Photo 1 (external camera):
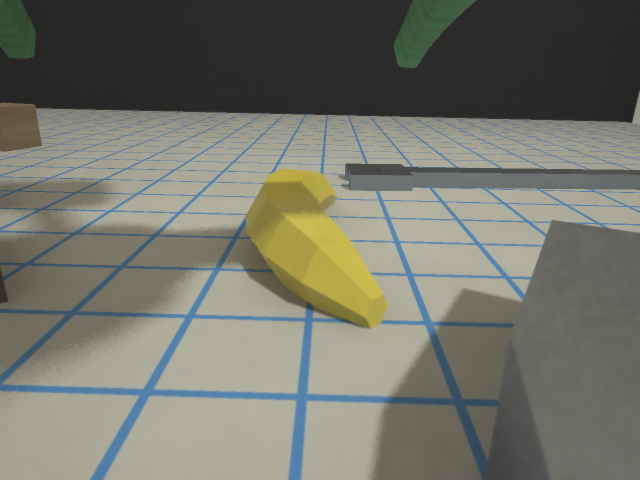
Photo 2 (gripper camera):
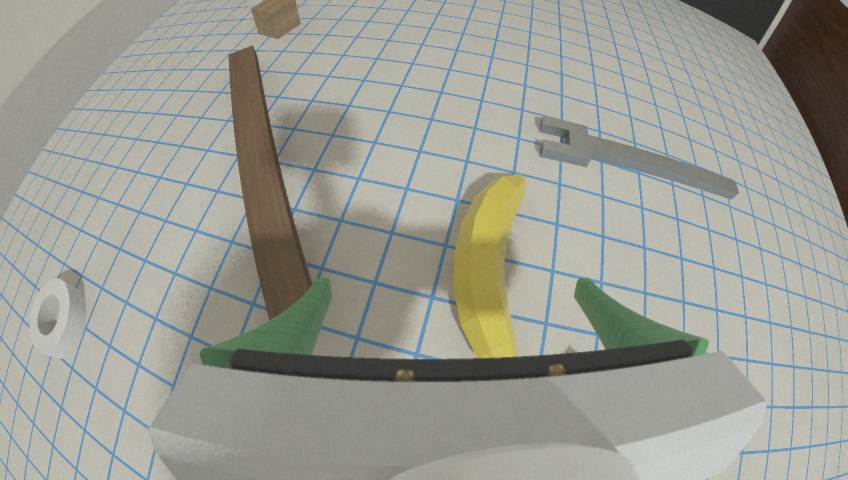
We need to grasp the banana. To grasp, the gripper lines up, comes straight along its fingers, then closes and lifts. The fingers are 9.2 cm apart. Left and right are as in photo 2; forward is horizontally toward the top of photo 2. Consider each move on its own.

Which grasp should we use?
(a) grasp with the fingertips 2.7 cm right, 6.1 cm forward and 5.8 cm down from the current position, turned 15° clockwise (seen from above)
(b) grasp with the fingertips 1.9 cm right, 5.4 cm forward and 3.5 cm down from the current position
(a)

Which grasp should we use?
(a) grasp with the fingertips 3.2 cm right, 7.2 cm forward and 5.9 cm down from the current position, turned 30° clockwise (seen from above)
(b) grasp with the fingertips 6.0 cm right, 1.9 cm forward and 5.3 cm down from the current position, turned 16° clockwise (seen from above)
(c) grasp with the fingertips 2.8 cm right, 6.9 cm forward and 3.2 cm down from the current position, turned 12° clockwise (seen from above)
(a)

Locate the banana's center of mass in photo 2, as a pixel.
(489, 259)

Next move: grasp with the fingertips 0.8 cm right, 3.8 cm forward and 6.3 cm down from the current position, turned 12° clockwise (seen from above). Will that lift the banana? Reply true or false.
true

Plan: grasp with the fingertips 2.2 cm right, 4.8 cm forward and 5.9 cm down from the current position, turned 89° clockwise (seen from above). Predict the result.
A finger hits the banana on the way in.

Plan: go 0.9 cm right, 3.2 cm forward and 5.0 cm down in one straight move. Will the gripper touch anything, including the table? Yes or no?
No

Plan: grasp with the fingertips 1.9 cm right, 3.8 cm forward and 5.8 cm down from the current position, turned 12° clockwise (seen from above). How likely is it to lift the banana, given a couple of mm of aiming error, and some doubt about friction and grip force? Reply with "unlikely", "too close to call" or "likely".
too close to call
